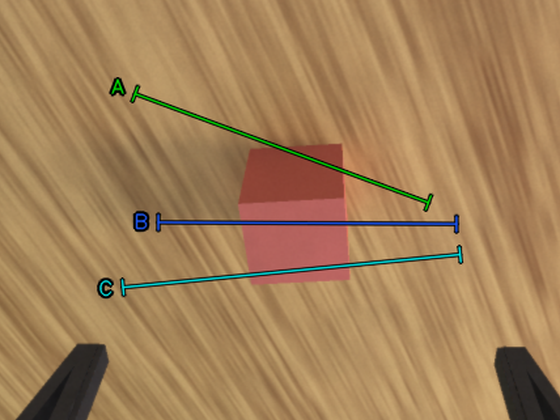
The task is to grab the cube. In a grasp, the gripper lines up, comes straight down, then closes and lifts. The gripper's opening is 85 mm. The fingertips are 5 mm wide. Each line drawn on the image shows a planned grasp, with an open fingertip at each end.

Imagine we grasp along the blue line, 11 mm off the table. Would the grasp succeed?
Yes.
